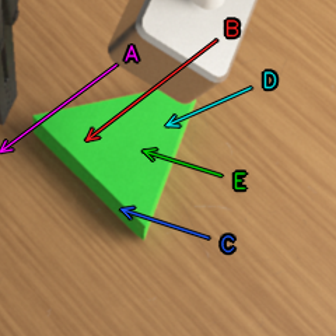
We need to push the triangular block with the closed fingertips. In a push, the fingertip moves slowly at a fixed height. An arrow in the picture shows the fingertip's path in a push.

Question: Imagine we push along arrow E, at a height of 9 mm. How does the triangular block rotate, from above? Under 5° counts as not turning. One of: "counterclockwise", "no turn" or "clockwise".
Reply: no turn
